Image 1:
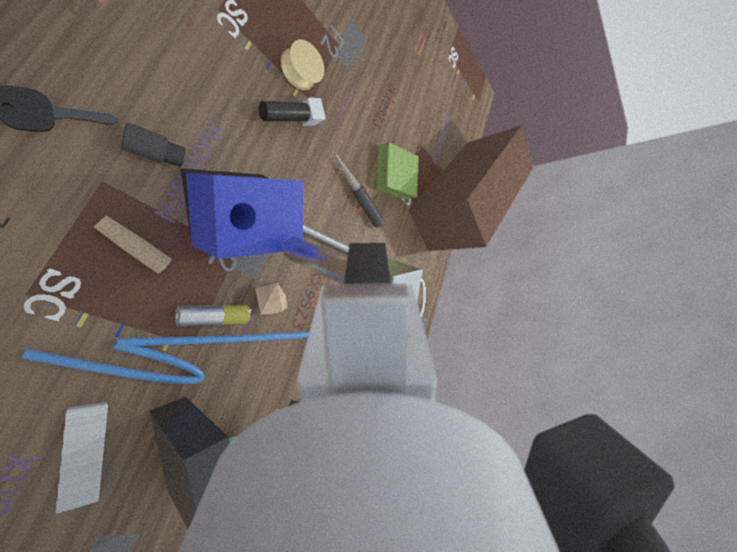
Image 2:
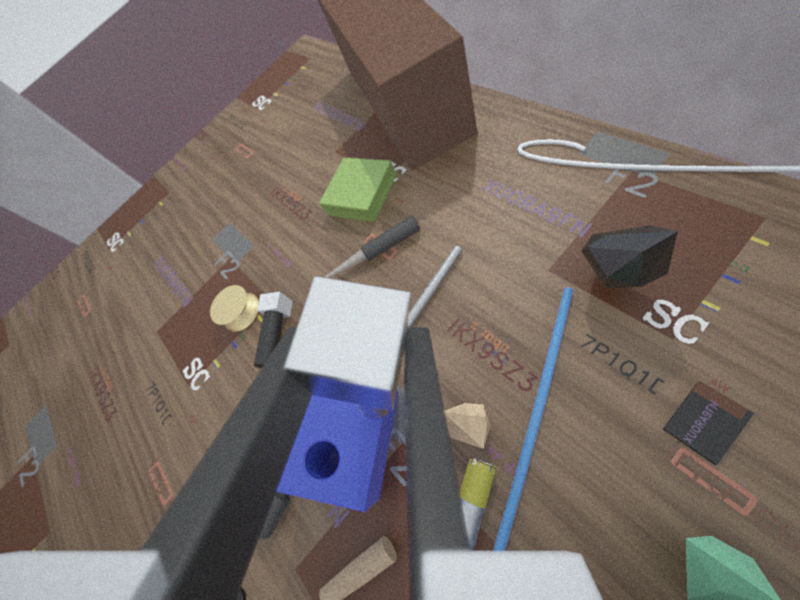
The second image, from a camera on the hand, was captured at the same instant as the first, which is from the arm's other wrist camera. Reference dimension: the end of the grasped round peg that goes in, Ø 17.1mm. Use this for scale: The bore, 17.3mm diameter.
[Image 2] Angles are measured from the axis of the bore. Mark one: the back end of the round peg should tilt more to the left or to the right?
left
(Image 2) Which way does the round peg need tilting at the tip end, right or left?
Right
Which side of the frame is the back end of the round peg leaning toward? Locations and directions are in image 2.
Right
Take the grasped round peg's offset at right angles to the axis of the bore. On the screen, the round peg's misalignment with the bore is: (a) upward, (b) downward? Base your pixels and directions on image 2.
(a) upward
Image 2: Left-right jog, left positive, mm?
26.8 mm
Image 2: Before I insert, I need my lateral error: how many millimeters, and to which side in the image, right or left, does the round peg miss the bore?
26.8 mm, right
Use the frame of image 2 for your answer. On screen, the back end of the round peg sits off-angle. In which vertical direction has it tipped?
Up
